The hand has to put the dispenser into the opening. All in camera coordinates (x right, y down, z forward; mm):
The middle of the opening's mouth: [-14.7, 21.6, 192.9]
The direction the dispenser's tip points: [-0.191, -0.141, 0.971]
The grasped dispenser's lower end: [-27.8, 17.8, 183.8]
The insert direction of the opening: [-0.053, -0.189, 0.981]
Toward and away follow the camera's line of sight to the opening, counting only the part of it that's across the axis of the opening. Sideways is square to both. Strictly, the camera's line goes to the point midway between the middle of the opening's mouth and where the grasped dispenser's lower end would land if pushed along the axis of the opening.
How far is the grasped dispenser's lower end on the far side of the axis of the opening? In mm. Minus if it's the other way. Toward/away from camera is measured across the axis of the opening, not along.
-2.5
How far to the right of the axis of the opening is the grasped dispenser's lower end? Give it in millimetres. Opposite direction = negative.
-14.3
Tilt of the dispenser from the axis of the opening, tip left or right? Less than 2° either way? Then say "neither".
left
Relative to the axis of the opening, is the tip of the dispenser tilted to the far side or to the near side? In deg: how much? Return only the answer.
far side, 4°
